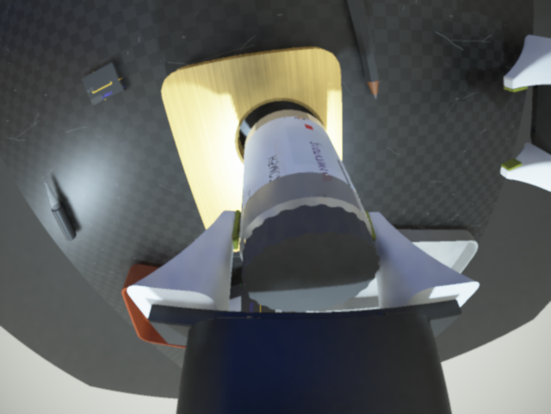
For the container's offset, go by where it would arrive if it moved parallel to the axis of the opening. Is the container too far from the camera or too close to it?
Too far from the camera, by 1.5 mm.
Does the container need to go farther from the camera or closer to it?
Closer to the camera, by 1.5 mm.
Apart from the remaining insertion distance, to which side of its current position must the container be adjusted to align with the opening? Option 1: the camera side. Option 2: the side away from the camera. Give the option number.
1
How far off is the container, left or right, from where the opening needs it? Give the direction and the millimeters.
3.4 mm right
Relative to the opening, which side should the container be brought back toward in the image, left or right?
Left
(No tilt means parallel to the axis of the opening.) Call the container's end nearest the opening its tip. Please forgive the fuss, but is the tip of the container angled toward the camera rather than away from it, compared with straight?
Yes
